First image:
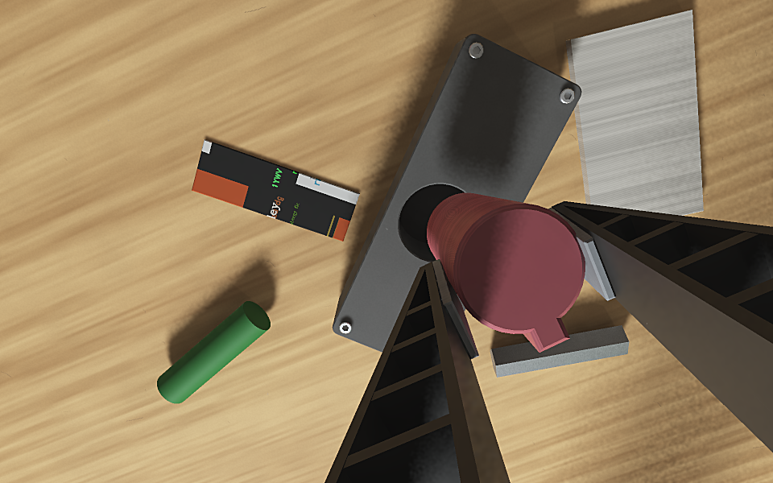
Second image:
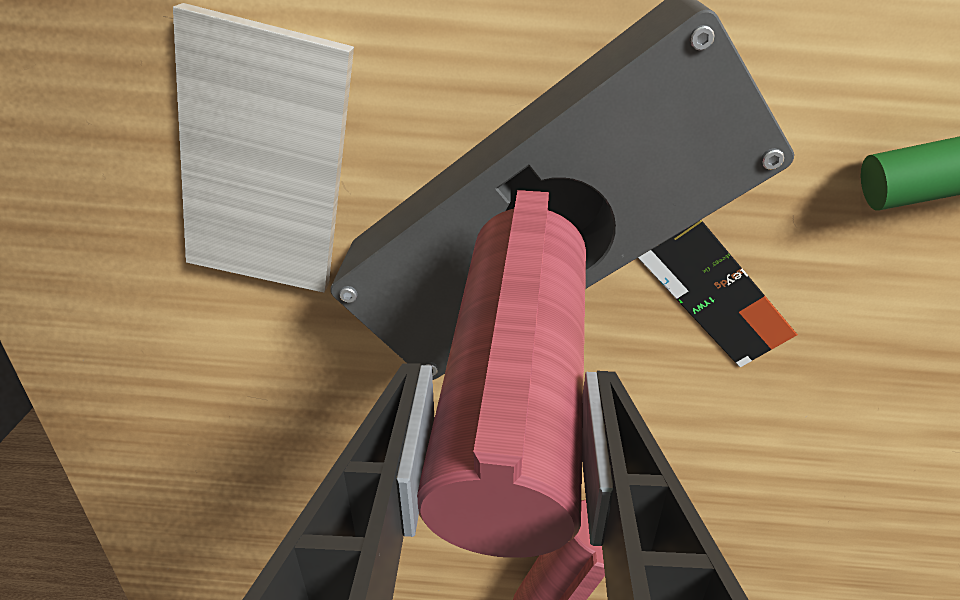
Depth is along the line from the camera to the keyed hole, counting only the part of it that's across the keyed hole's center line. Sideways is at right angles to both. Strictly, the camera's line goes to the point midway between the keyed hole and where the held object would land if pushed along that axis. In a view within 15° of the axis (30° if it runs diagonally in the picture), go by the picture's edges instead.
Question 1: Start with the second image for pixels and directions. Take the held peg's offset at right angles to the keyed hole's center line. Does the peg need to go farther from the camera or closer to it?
Farther from the camera, by 3.5 mm.

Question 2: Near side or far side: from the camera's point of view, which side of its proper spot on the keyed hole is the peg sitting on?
Near side

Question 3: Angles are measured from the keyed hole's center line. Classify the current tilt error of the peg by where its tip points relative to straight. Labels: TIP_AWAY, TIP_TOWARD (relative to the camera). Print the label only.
TIP_TOWARD

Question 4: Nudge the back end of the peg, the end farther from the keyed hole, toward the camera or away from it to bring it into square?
Toward the camera

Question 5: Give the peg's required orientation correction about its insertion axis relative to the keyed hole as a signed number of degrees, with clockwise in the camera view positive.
-39°

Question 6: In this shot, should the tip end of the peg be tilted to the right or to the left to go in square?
It should be tilted to the left.

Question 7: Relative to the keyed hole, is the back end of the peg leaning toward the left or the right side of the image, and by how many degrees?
Toward the left side, 5 degrees

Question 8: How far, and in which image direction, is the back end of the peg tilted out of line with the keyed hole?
5° to the left

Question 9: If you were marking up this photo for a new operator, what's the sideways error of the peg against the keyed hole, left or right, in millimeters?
Left, 7.9 mm

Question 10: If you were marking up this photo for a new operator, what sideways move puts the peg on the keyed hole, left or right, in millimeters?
Right, 7.9 mm
